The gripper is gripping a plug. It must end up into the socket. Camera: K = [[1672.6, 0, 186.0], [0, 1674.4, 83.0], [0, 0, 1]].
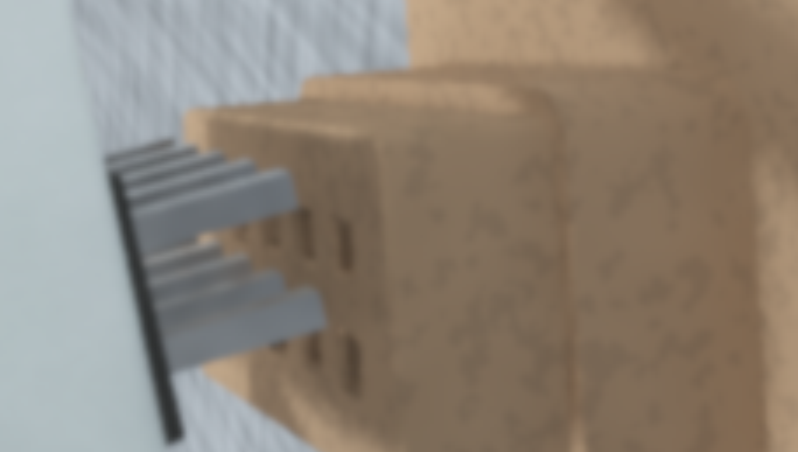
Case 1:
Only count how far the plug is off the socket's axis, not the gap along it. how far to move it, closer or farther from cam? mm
farther, 7.2 mm
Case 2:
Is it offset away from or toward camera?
Toward
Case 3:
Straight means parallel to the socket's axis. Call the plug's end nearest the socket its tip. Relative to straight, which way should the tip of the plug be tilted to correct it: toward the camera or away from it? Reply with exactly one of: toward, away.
away
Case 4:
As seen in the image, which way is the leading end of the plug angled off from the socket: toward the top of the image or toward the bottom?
top
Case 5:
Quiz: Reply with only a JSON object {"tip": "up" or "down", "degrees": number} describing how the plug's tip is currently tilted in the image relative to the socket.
{"tip": "up", "degrees": 10}
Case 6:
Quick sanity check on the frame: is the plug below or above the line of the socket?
Above
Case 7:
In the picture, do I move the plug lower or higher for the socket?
Move it lower in the picture.
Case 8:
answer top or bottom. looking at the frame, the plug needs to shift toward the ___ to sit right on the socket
bottom
